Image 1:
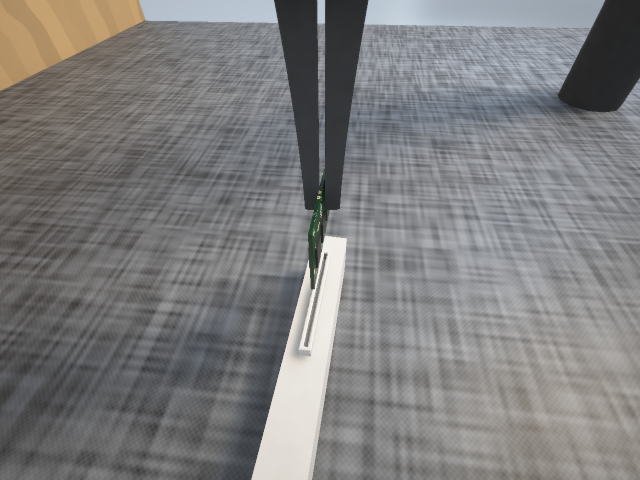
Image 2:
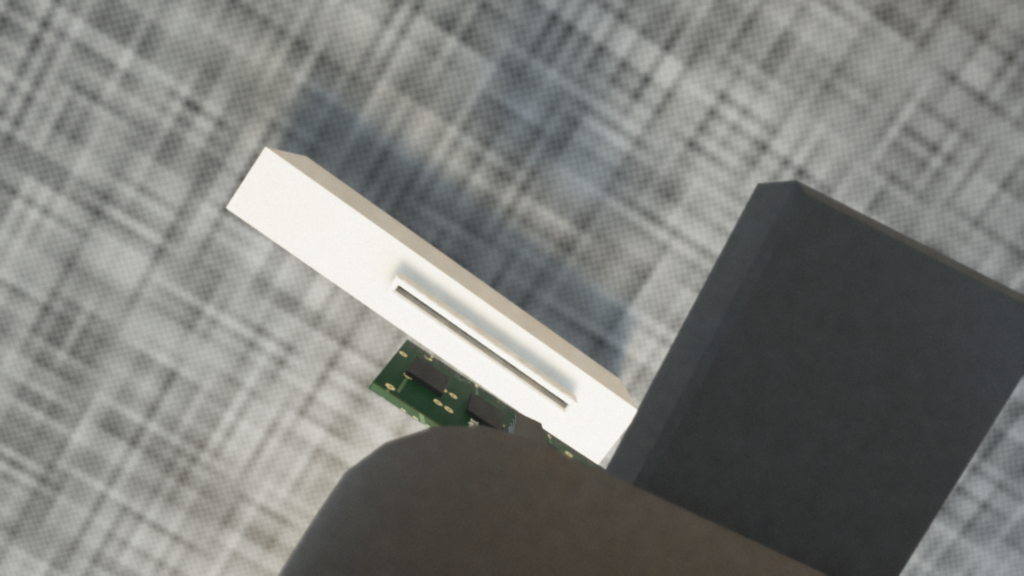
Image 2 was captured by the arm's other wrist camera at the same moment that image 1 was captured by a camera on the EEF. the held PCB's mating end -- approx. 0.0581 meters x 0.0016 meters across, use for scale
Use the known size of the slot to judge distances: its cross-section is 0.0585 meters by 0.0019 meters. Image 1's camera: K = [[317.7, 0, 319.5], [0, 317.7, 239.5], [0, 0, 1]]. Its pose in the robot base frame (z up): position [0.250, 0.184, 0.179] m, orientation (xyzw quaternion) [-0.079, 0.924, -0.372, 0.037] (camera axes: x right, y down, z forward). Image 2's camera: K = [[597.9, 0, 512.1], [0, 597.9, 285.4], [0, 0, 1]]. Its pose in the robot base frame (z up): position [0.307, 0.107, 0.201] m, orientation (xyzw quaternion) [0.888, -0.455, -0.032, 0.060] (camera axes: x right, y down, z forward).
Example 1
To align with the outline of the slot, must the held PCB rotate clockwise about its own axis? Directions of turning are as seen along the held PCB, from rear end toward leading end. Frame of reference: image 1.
Yes
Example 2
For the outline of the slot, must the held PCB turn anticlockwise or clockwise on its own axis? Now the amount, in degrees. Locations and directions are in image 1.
2 deg clockwise
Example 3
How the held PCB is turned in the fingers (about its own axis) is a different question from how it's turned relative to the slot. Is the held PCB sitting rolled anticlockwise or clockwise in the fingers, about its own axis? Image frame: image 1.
Clockwise
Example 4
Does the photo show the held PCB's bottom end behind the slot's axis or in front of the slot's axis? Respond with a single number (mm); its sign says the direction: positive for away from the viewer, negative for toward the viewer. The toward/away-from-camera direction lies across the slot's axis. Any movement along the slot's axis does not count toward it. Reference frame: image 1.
10.5
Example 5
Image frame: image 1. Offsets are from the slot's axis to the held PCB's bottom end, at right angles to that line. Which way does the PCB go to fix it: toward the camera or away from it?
Toward the camera, 10.5 mm.
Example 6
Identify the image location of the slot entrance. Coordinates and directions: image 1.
[316, 293]
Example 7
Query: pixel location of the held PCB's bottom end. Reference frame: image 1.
[322, 240]
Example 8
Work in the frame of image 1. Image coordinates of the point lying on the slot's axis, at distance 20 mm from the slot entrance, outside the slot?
[315, 270]
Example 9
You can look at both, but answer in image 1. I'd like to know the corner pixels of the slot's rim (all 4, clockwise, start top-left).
[323, 253], [327, 253], [307, 345], [303, 344]
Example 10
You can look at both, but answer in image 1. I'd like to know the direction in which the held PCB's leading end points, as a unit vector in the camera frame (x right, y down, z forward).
[0.01, 0.69, 0.72]
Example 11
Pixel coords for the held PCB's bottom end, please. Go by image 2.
[511, 411]
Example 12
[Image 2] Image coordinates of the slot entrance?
[482, 348]
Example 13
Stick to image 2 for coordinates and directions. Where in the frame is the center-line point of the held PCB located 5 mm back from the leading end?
[511, 418]
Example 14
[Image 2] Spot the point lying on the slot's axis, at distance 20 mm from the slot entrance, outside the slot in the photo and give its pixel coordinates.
[478, 367]
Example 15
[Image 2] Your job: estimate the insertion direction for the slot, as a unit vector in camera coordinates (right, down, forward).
[0.00, -0.14, 0.99]
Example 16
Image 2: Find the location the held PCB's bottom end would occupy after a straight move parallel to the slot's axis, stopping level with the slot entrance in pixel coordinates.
[511, 374]
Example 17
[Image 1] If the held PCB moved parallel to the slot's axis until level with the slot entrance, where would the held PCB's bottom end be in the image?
[322, 277]
